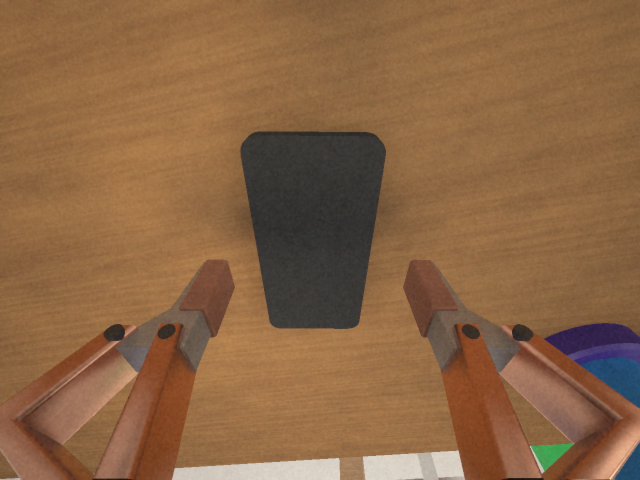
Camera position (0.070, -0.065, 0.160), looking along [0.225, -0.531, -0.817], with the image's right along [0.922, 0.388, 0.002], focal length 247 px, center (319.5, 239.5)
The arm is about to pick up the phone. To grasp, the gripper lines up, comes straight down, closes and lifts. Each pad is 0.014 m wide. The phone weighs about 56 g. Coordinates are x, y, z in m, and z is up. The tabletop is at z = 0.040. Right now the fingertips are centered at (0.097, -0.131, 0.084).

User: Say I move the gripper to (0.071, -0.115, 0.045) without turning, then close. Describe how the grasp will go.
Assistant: A finger hits the phone on the way in.

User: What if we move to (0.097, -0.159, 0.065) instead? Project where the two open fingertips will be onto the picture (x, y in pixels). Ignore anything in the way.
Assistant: (231, 285) and (366, 285)

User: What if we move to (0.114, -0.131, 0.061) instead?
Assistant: (278, 252) and (421, 252)
